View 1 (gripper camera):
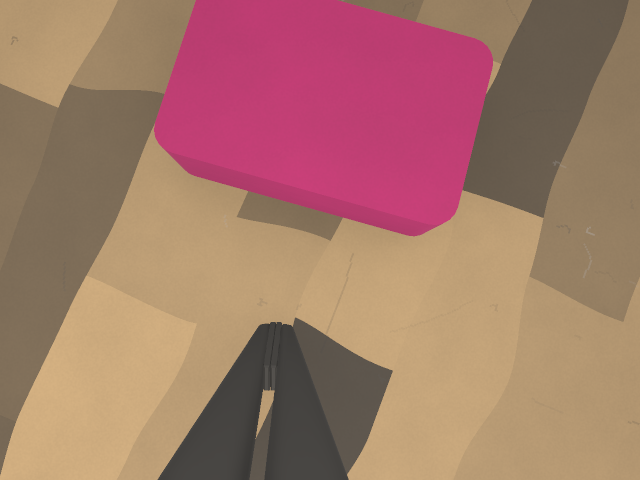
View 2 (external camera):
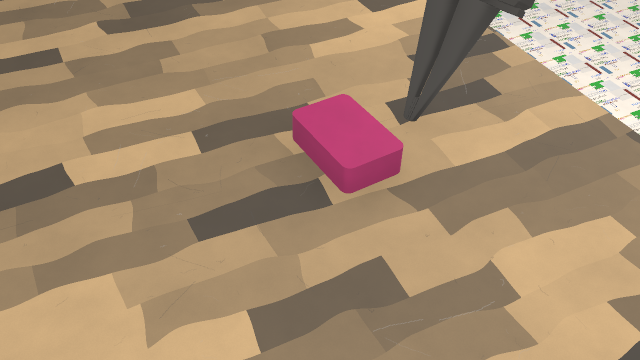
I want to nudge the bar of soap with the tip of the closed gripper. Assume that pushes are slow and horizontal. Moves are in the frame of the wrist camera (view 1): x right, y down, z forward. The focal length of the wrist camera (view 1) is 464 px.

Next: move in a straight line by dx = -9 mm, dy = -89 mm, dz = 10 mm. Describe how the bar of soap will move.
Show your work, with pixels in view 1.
The push goes from (276, 332) to (252, 70).
In view 1, it goes mostly up.
The center of mass is at (325, 111). Projected to the push's height, it's at (324, 119).
The push's line passes left of the center of mass.
Pushing up, left of the center of mass, turns it clockwise.
Answer: It slides, and turns clockwise by about 40° (seen from above).
